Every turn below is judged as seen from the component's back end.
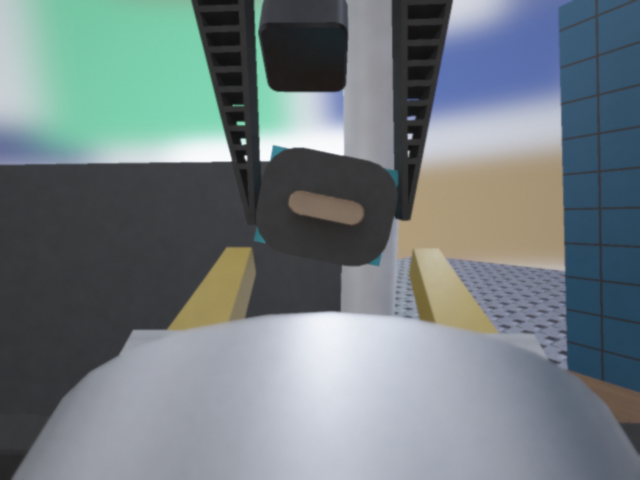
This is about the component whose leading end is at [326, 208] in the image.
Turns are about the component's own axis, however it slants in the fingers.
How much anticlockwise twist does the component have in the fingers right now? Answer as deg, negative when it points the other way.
13

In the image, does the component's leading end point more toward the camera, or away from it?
toward
